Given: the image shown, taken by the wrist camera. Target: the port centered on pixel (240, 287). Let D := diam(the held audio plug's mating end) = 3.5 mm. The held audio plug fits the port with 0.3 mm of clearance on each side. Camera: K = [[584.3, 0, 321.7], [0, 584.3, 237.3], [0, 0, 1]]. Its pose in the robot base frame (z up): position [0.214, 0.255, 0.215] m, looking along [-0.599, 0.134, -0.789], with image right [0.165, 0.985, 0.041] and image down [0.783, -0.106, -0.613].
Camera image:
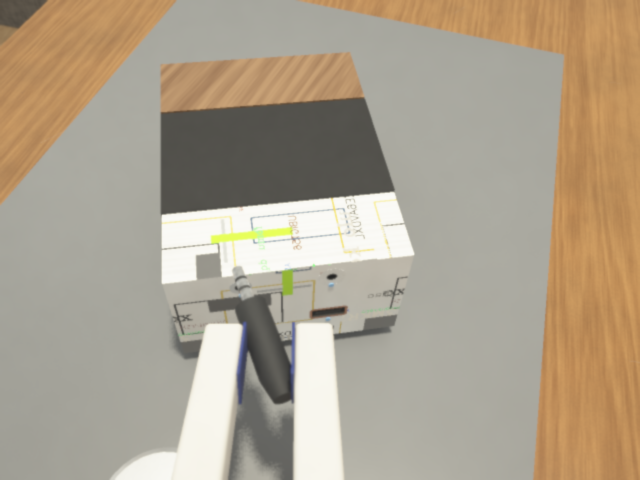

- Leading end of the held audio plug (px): (236, 268)
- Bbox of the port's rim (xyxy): [234, 284, 246, 290]
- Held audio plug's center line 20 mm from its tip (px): (257, 323)
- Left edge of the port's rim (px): (234, 288)
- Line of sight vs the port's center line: 57°
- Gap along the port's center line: 8.7 mm
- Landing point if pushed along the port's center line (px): (234, 244)
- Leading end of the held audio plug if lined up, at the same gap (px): (242, 309)

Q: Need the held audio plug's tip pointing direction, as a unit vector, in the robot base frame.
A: [-0.98, -0.21, -0.01]

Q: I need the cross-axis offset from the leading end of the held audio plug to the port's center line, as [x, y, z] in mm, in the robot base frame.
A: [0.0, 0.3, -23.8]

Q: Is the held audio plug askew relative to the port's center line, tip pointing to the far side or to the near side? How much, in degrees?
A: Far side, 1°

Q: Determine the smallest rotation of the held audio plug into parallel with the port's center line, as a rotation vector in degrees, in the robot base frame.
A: [0, 1, -12]

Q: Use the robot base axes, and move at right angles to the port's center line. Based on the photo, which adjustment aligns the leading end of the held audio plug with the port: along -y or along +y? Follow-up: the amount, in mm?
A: +y, 0.3 mm

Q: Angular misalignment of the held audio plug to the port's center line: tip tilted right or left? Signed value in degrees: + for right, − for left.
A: -12

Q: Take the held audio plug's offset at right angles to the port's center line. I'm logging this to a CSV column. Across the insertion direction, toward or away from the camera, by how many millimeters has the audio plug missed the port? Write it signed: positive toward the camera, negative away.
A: 23.8

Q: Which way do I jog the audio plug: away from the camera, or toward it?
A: away
